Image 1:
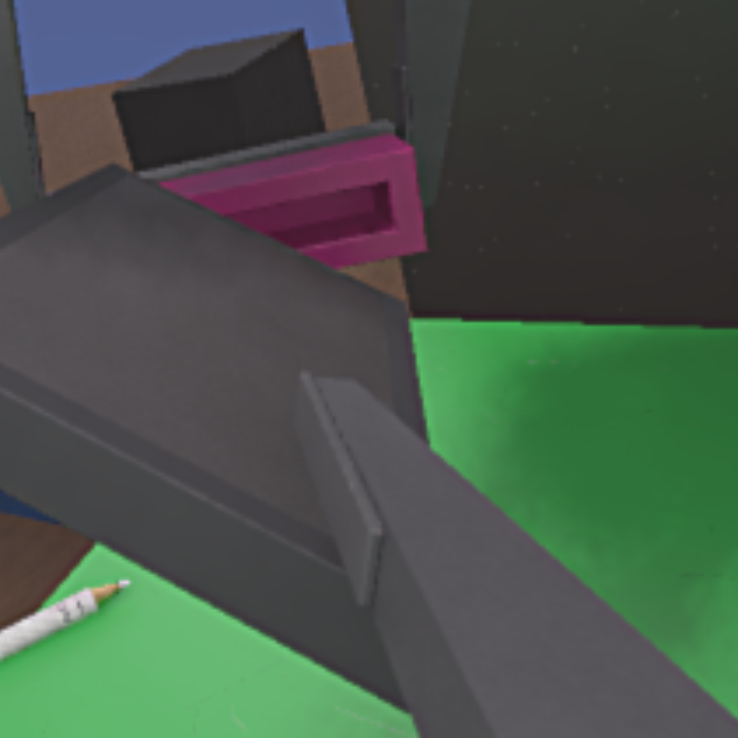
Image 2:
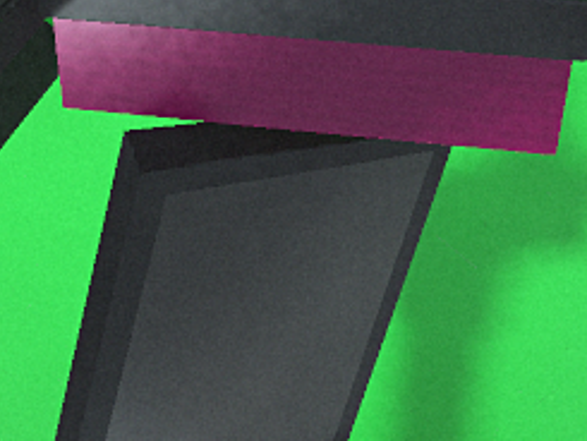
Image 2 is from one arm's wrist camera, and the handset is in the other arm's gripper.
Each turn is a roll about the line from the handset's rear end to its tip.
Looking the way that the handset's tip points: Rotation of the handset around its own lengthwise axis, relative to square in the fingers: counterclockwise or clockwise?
Clockwise

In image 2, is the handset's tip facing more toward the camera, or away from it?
Toward
